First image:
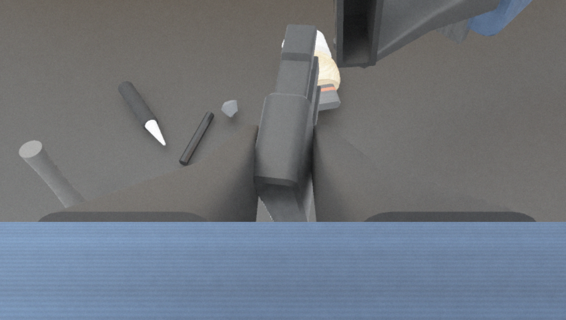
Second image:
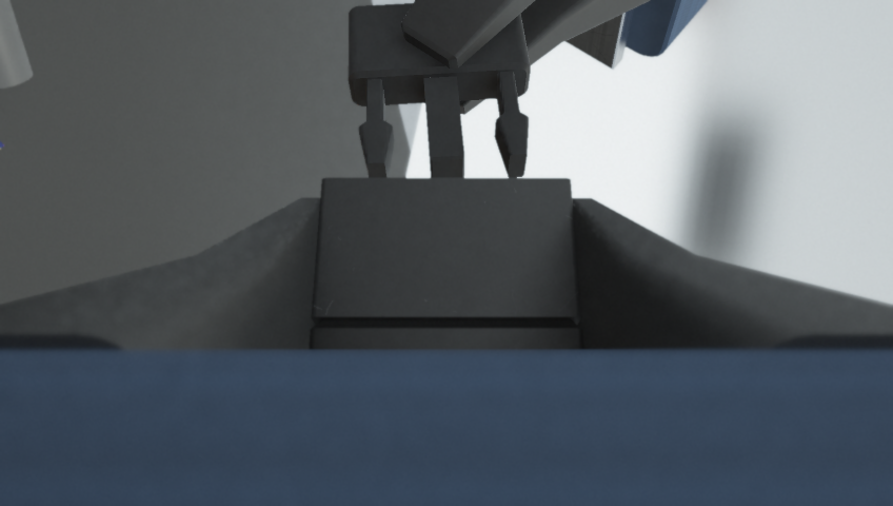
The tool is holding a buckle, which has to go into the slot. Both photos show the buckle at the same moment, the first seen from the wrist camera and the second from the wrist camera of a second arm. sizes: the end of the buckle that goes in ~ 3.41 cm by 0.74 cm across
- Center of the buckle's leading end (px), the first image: (306, 61)
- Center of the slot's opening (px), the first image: (358, 23)
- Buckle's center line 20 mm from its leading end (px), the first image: (295, 124)
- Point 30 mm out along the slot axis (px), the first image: (366, 109)
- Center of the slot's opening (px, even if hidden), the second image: (446, 195)
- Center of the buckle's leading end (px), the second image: (447, 170)
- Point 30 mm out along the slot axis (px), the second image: (446, 47)
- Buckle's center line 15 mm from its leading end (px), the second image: (442, 111)
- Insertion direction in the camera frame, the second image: [0.00, 0.93, -0.36]
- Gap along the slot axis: 13.1 mm
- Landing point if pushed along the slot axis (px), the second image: (447, 232)
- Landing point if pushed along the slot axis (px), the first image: (305, 26)
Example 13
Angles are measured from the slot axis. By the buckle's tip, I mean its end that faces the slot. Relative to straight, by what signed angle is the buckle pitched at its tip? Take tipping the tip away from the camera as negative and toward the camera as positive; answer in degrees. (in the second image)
+8°
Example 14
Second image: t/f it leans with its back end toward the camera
false
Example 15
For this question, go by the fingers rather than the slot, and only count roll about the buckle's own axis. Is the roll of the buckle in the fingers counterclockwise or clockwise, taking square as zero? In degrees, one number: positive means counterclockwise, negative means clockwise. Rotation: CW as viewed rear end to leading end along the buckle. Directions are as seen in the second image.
6
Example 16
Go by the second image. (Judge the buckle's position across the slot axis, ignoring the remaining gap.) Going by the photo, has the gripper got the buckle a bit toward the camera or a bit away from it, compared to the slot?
A bit away from the camera, 15.5 mm.
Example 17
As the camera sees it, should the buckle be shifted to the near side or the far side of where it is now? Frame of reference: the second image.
the near side
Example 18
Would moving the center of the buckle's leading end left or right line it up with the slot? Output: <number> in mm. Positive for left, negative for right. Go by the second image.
0.2
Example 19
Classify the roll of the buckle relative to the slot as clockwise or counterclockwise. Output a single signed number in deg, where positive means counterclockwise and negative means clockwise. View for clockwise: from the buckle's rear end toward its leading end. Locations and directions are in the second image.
0
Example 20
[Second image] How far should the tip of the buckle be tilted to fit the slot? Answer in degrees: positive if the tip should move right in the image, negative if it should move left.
-4°
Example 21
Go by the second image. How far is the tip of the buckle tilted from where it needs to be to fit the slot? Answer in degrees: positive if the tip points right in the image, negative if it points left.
+4°
